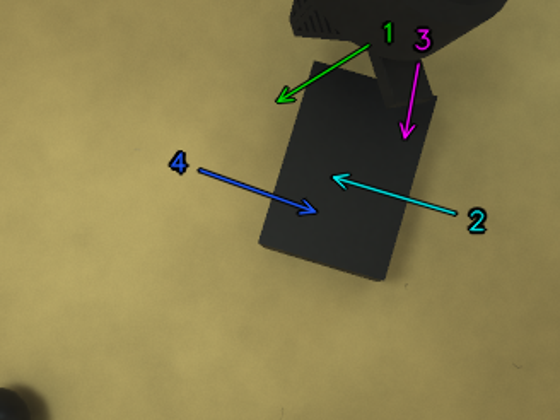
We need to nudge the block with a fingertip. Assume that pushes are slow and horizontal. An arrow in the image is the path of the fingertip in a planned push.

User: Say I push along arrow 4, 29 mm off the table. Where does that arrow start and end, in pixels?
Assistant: From [200, 170] to [314, 211]

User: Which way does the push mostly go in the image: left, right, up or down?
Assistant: right

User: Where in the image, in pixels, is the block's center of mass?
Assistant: [346, 176]

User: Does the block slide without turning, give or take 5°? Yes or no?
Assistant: No
